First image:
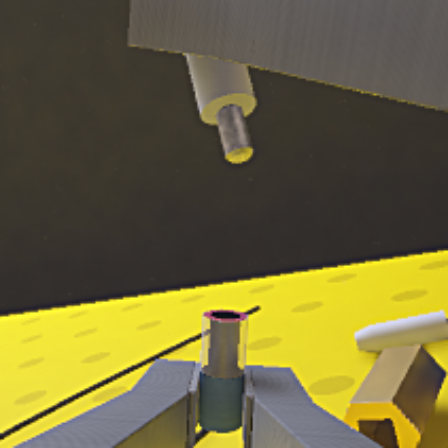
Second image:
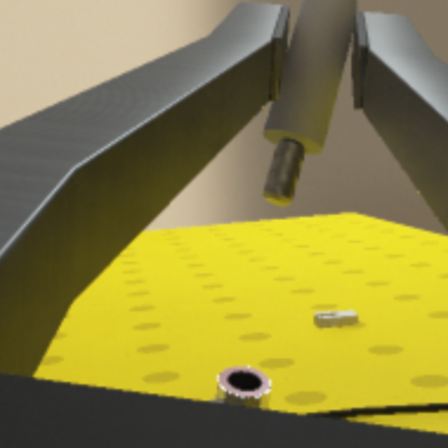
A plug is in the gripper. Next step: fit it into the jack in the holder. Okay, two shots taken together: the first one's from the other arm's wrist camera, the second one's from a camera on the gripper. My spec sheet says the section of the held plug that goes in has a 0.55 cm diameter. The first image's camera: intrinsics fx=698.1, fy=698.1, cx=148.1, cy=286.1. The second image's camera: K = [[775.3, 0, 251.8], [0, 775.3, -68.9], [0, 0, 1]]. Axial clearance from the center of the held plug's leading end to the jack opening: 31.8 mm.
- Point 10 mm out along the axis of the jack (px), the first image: (228, 267)
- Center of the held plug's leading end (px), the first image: (240, 158)
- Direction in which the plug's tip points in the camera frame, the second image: [-0.29, 0.82, -0.50]
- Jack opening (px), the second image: (244, 381)
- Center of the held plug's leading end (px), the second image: (275, 202)
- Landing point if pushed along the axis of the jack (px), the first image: (231, 314)
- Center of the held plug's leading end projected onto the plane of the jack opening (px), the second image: (255, 382)
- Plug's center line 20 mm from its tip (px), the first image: (218, 71)

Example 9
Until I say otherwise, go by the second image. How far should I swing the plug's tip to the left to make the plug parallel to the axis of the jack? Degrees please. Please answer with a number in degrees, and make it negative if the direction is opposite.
-9

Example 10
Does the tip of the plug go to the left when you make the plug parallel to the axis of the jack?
No
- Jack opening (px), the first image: (225, 315)
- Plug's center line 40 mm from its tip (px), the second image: (330, 5)
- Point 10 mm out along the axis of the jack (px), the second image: (251, 324)

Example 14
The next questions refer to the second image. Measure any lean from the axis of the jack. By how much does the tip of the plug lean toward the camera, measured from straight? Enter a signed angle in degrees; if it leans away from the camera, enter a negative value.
31°

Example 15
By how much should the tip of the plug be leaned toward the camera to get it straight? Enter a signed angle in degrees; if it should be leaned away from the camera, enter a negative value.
-31°
